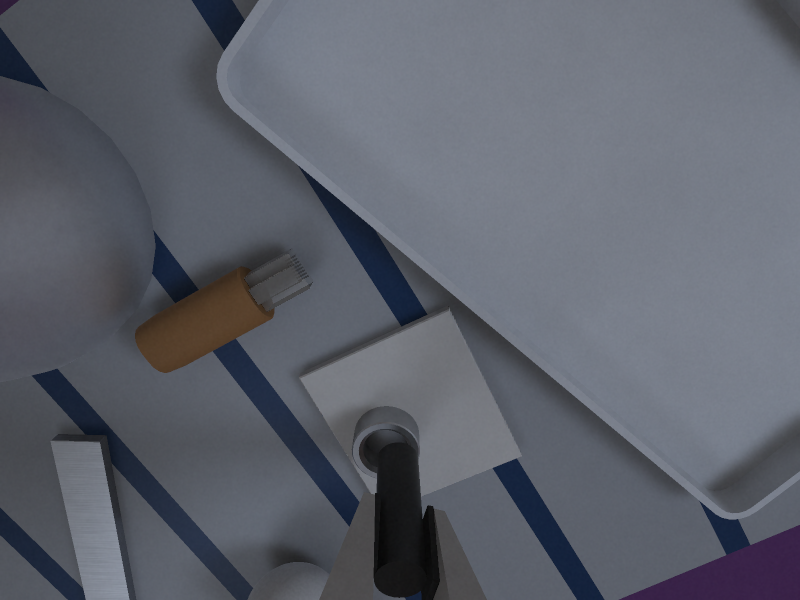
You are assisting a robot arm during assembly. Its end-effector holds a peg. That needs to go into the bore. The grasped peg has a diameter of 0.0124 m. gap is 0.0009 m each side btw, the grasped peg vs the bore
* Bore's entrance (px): [385, 452]
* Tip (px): [397, 458]
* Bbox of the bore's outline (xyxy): [362, 432, 408, 471]
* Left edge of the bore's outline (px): [362, 451]
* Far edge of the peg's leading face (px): [397, 474]
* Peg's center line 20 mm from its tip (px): [398, 509]
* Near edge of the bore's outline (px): [386, 432]
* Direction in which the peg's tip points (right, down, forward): [-0.02, -0.41, 0.91]
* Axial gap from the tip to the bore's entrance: 2 mm
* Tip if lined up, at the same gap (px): [385, 457]
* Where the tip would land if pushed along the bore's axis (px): [397, 453]
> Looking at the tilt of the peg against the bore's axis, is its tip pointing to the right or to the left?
Left
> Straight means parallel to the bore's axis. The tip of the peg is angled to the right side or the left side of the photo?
It is angled to the left side.
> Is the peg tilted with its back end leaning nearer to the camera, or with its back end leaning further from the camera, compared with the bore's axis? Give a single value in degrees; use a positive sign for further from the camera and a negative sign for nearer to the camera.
+5.2
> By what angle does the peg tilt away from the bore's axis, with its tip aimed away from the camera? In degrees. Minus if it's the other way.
-5.2
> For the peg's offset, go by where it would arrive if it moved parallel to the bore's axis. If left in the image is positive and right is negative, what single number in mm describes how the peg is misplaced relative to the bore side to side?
-4 mm
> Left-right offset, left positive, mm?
-4 mm
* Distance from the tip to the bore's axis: 4 mm
